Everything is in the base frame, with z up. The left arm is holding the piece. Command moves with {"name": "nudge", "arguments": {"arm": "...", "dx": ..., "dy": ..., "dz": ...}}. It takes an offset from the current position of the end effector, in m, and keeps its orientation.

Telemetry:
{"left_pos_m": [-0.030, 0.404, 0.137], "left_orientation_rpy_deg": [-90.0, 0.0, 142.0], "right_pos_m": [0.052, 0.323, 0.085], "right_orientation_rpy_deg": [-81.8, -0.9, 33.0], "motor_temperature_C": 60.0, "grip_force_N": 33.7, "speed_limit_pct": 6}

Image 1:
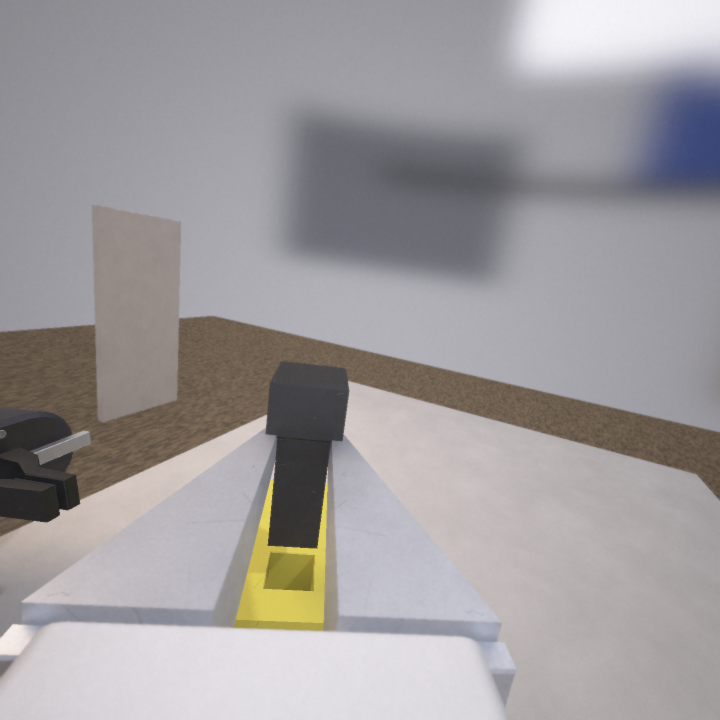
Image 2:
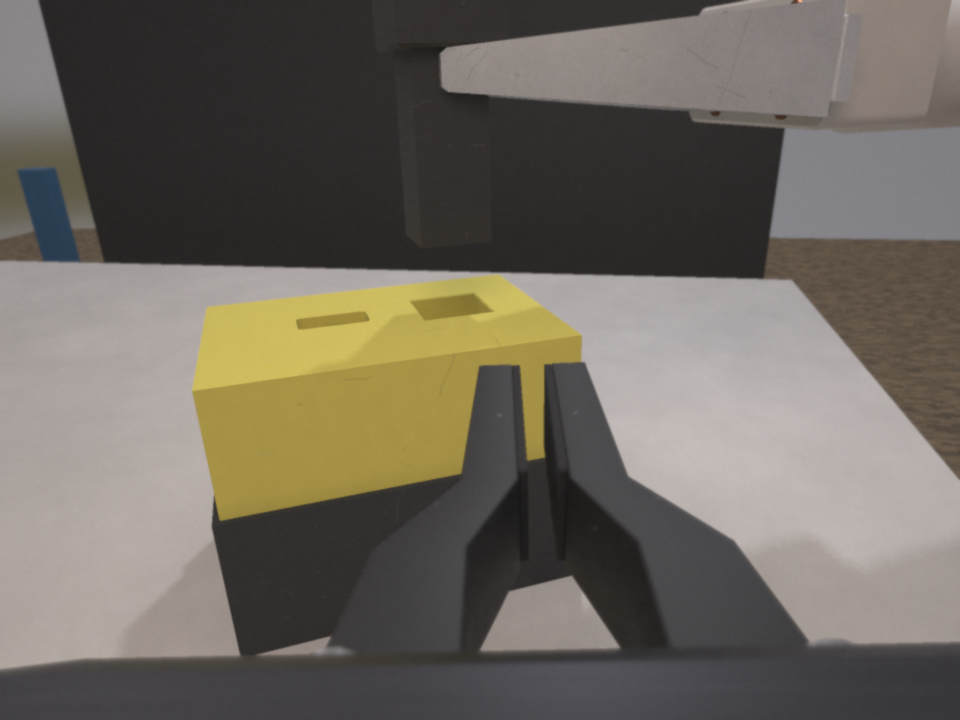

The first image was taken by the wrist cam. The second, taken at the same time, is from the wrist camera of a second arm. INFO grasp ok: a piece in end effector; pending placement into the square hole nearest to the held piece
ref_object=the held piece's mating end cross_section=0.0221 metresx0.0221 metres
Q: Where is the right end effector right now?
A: [0.052, 0.323, 0.085]
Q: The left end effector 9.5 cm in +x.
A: {"name": "nudge", "arguments": {"arm": "left", "dx": 0.095, "dy": 0.000, "dz": 0.000}}
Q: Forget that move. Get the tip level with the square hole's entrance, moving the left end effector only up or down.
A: {"name": "nudge", "arguments": {"arm": "left", "dx": 0.000, "dy": 0.000, "dz": -0.023}}
